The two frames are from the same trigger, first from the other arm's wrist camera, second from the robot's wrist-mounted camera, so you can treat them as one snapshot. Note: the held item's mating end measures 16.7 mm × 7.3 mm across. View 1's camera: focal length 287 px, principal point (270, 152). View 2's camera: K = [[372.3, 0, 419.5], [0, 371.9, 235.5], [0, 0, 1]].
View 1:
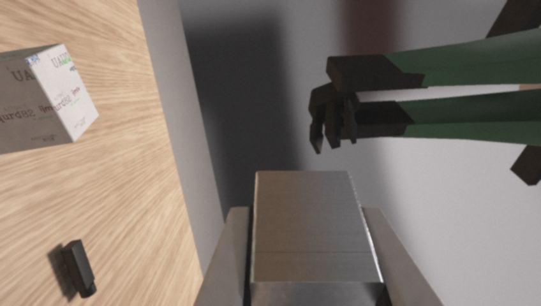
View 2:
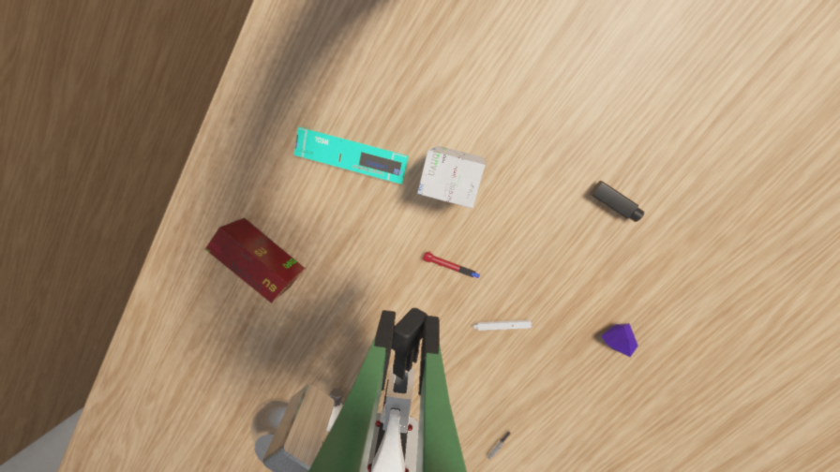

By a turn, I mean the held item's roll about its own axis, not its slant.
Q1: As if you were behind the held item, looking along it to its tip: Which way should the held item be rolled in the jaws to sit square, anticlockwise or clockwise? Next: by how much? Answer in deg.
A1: Anticlockwise, 29°
